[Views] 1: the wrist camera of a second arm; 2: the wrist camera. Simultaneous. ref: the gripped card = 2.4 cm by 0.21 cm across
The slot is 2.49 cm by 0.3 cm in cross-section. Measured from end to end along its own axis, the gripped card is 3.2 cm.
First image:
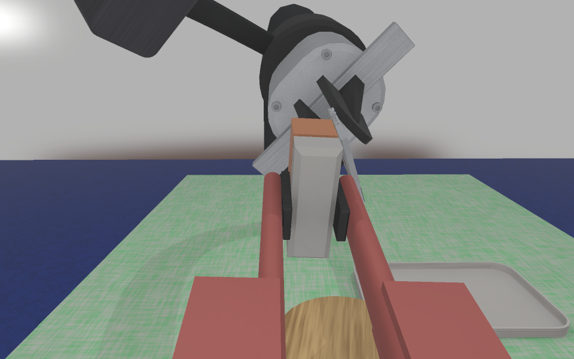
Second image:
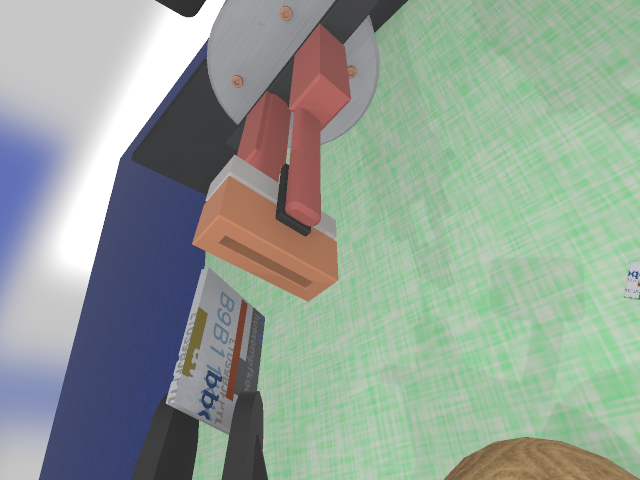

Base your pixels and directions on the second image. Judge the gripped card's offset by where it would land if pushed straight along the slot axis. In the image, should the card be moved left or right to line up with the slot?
Right

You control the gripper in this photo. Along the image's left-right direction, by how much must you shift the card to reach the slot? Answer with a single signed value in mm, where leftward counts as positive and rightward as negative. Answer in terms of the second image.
-7 mm

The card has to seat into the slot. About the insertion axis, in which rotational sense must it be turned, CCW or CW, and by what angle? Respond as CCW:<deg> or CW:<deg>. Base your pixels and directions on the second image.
CCW:22

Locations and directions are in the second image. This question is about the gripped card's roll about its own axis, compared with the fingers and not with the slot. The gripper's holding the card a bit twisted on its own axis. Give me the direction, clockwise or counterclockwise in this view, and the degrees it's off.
Counterclockwise, 28°

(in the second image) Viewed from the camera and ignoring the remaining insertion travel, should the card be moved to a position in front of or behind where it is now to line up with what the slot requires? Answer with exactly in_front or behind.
in_front

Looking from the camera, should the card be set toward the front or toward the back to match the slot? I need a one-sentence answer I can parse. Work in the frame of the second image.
It should be set toward the front.
